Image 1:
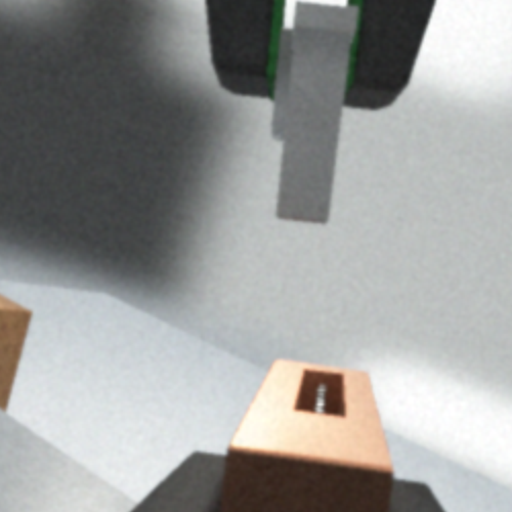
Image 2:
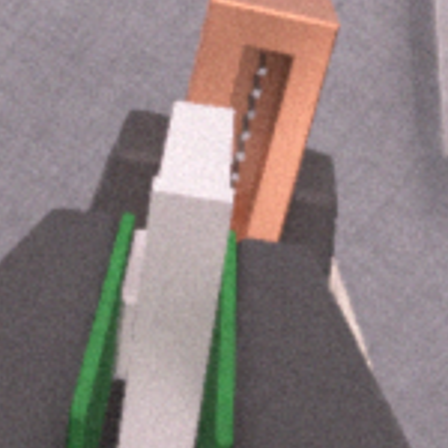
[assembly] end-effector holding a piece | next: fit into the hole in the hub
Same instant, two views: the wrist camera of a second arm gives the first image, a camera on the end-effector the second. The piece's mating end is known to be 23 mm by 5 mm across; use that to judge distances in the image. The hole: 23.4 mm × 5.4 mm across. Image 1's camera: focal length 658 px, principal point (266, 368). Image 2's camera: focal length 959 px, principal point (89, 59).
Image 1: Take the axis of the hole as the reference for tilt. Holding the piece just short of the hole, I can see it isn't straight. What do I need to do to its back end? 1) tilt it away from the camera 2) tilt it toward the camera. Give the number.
1

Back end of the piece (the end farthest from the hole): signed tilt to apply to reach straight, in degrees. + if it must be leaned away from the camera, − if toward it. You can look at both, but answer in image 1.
3°

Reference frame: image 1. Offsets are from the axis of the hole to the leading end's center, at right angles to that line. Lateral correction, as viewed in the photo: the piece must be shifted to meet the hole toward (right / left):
Right

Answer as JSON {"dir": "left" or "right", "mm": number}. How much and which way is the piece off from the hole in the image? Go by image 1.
{"dir": "left", "mm": 5.0}
